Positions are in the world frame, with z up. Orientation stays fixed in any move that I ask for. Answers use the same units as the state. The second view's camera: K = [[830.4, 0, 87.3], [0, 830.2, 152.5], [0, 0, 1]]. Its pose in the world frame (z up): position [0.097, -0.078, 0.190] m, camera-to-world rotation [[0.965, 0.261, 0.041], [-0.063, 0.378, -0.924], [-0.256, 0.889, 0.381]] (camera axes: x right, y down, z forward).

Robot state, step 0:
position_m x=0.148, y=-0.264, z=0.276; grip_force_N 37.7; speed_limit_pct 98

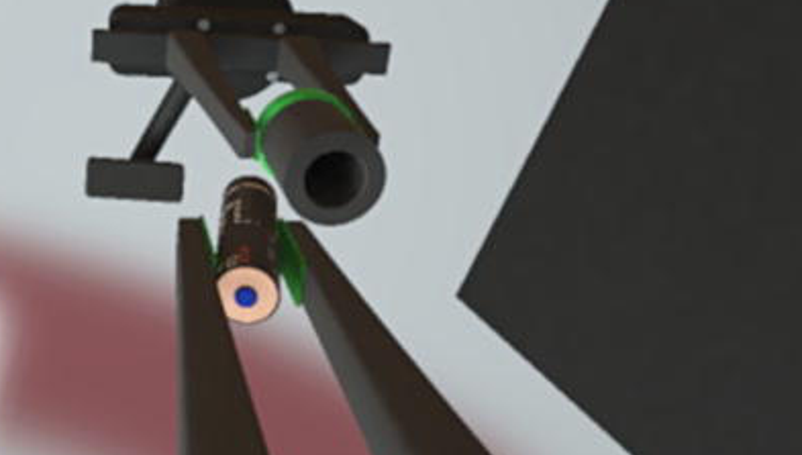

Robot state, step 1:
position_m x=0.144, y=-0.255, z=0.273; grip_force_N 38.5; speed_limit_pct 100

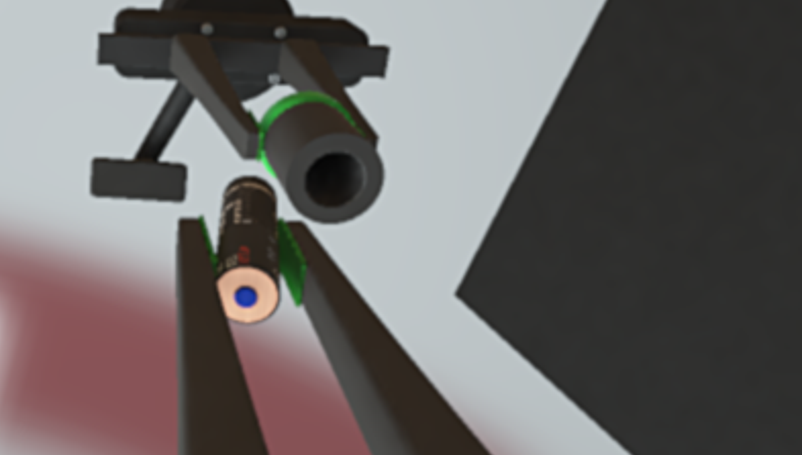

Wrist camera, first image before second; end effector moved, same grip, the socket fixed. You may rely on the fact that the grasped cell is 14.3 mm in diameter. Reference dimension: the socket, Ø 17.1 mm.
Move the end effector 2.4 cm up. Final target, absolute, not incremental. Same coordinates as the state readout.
x=0.144, y=-0.255, z=0.297

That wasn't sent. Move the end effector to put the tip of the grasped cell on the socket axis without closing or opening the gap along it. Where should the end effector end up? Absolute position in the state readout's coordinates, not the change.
x=0.172, y=-0.257, z=0.268

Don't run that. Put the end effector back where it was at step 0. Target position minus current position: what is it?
x=0.004, y=-0.009, z=0.003
